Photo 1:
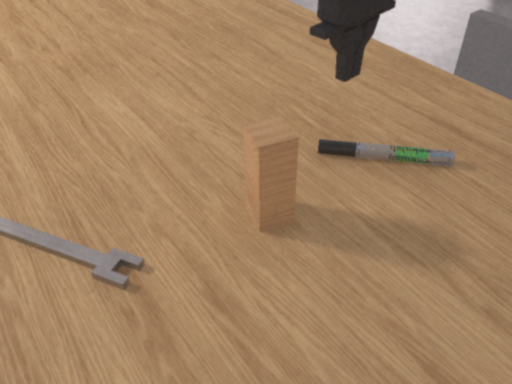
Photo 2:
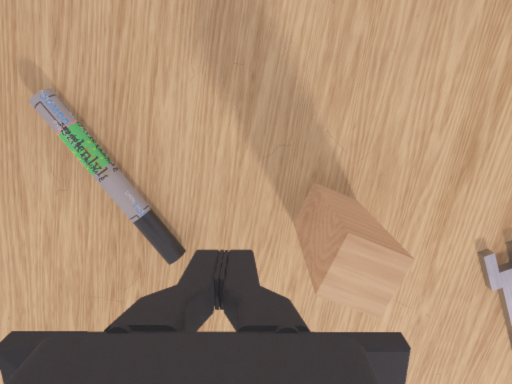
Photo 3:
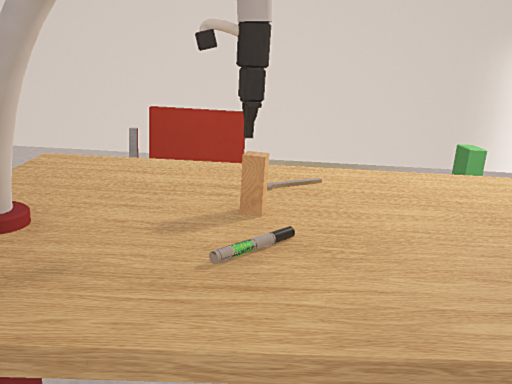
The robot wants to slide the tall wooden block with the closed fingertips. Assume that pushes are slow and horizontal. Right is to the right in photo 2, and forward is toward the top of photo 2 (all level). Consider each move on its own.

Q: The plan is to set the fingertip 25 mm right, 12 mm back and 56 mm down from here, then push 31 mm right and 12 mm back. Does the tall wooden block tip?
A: Yes

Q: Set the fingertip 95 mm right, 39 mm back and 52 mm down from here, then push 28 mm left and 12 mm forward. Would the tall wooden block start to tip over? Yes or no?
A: Yes

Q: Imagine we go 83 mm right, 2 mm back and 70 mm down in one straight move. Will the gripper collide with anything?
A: Yes
